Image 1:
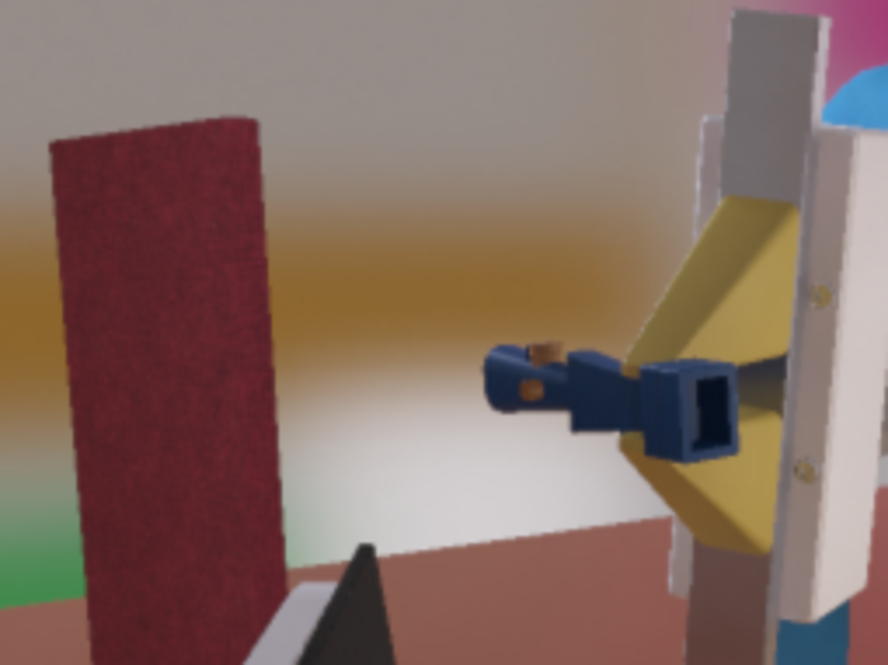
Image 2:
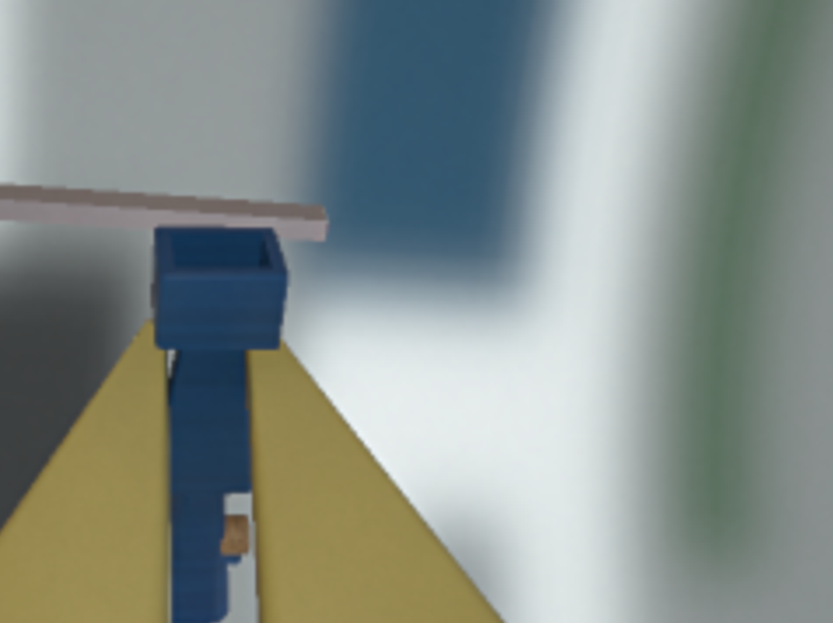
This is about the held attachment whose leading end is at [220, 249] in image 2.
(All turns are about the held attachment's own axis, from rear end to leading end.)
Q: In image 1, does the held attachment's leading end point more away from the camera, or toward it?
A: Toward
